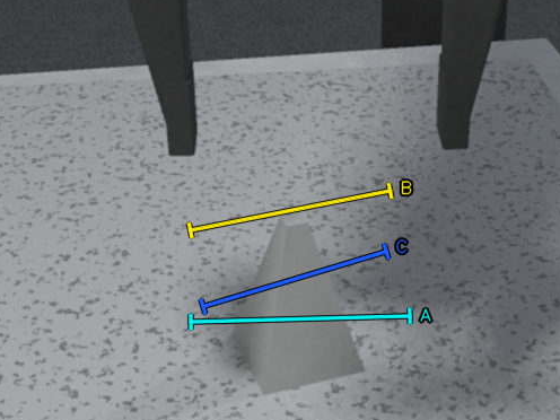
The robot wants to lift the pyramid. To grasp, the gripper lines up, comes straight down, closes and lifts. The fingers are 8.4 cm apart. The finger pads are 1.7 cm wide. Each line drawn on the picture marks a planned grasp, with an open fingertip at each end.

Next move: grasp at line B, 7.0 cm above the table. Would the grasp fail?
Yes
